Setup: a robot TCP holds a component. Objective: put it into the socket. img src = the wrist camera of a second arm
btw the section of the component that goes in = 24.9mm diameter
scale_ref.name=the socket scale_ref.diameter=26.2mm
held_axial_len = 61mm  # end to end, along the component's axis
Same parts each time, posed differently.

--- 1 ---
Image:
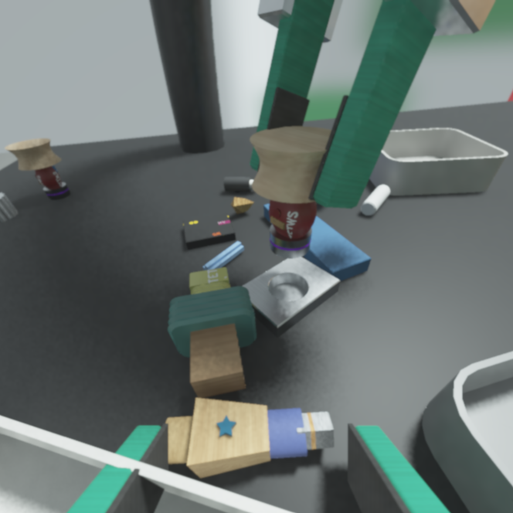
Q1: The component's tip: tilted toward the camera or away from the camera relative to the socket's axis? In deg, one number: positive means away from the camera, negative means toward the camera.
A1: 0
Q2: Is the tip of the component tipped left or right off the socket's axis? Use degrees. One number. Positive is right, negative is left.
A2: -2
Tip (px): (289, 246)
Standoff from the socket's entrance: 24 mm

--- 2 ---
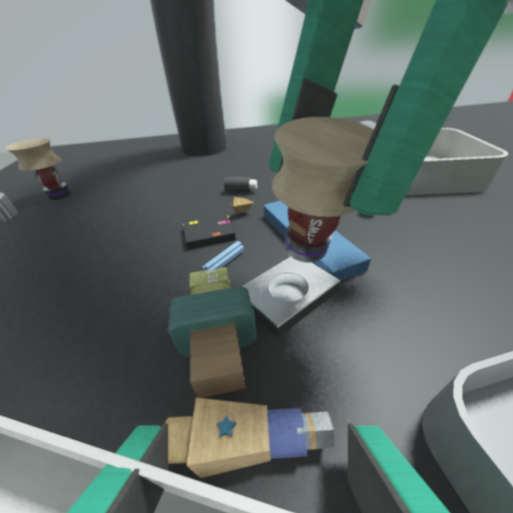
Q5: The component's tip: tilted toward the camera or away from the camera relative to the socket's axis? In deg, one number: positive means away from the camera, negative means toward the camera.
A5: 8
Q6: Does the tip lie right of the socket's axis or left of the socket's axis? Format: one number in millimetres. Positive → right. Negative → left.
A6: 9
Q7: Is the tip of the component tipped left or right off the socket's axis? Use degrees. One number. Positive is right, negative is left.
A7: -5
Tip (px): (305, 248)
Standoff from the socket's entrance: 28 mm

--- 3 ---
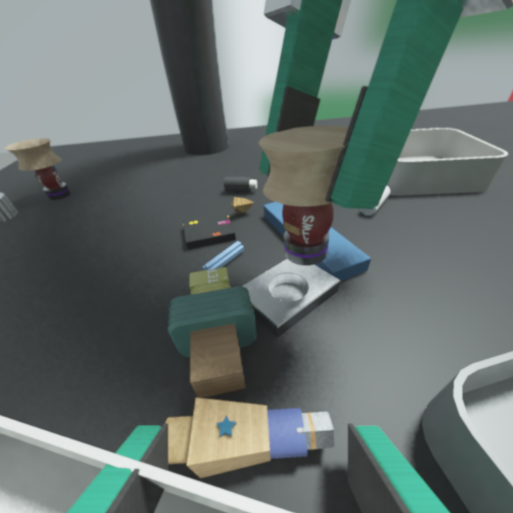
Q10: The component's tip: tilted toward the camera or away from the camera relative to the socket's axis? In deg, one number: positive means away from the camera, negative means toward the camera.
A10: -2
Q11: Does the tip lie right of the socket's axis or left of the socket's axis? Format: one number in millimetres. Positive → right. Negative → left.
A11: 9
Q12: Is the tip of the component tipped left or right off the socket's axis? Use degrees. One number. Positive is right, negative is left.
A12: 3
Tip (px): (305, 253)
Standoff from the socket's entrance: 26 mm

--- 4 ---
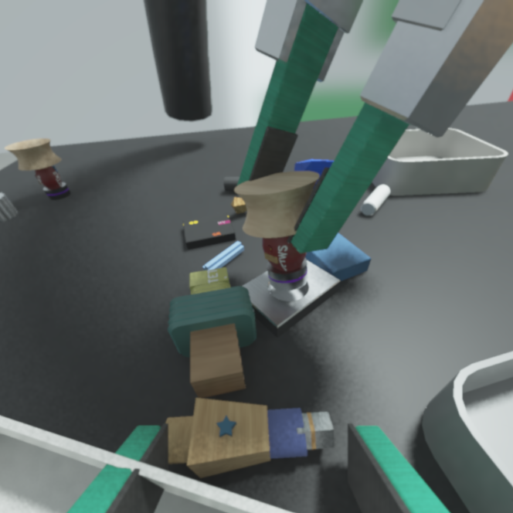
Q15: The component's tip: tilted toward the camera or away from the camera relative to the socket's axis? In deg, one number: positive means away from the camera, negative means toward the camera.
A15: -10
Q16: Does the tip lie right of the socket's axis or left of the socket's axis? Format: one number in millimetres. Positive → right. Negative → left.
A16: 0
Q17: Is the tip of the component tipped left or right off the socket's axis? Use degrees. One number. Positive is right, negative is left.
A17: 8
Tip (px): (288, 280)
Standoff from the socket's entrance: 5 mm

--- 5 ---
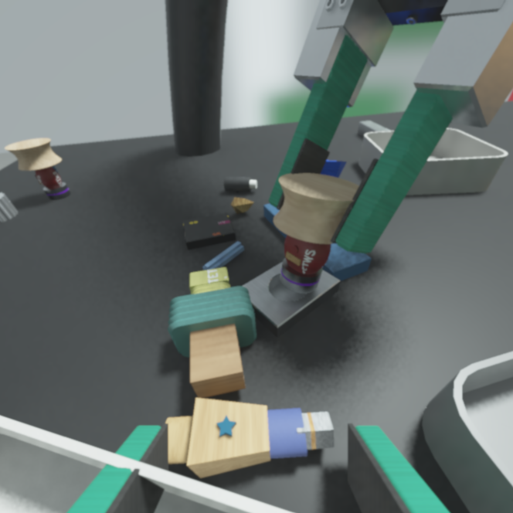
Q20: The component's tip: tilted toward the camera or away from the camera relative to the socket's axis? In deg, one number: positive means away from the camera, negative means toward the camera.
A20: -7
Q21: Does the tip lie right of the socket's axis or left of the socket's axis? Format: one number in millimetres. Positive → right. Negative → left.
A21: 6
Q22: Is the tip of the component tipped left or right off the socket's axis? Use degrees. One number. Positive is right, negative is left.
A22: -8
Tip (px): (298, 281)
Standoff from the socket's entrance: 4 mm
